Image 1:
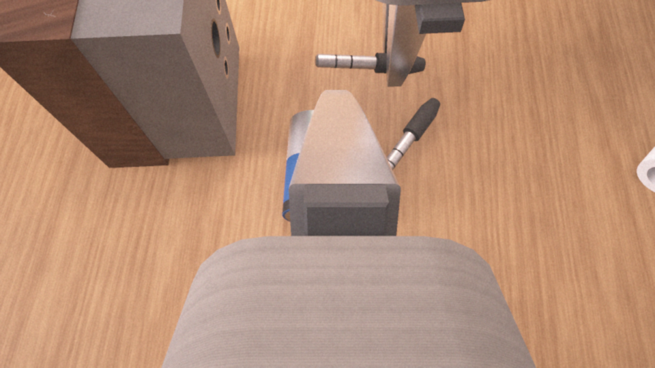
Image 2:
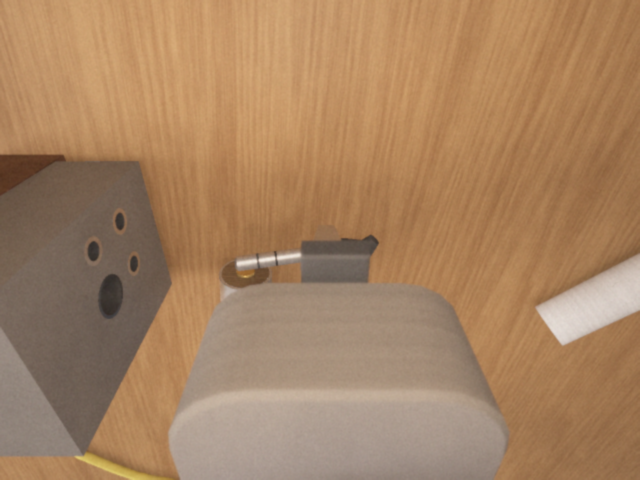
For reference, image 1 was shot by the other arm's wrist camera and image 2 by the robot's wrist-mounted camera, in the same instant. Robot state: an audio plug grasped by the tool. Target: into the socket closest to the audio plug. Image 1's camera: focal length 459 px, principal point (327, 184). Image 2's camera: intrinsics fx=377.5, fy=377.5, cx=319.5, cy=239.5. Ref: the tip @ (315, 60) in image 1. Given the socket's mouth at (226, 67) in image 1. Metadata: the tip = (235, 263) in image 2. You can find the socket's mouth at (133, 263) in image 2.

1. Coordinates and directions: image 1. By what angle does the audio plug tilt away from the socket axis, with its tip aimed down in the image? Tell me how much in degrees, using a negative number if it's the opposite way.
-5
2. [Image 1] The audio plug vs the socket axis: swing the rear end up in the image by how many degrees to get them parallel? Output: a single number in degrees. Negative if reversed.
5
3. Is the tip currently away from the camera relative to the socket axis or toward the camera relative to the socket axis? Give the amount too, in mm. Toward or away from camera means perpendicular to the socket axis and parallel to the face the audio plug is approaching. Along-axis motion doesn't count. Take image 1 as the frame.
0.5 mm toward
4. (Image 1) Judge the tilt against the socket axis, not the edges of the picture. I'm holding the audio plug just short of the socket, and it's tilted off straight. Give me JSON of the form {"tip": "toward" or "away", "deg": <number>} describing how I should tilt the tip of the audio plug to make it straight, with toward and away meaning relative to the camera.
{"tip": "away", "deg": 9}
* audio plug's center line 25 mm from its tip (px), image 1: (366, 62)
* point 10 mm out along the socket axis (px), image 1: (247, 66)
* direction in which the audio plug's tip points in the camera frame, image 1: [-0.98, 0.01, -0.18]
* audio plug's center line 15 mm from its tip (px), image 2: (271, 258)
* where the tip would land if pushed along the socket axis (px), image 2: (132, 263)
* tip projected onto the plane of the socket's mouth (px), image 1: (225, 64)
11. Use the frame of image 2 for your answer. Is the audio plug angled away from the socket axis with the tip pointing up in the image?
no
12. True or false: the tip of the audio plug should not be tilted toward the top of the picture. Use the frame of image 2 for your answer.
False
